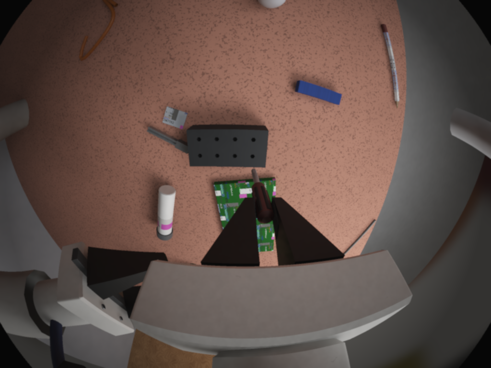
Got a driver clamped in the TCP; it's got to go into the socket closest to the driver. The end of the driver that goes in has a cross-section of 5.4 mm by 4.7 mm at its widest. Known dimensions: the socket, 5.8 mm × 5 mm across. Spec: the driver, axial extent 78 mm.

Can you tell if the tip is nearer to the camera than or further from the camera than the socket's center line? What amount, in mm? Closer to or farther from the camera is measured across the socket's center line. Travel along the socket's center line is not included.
1.2 mm further
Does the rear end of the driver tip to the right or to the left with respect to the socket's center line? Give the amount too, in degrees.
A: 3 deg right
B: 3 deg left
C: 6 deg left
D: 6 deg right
A
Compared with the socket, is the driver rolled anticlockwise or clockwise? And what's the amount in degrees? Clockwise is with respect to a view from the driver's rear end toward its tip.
Can't tell exactly from this view: somewhere between 28 deg clockwise and 29 deg anticlockwise. A closer look or another angle would help.
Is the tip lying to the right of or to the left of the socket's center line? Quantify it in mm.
1.1 mm left
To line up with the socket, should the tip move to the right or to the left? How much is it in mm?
1.1 mm right
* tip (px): (253, 170)
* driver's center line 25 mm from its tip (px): (256, 182)
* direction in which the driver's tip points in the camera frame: [-0.07, -0.50, 0.86]
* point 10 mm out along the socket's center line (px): (253, 159)
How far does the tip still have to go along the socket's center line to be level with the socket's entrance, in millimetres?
Unclear at this size: about 27 to 50 mm. A closer look would help.
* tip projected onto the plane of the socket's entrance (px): (251, 157)
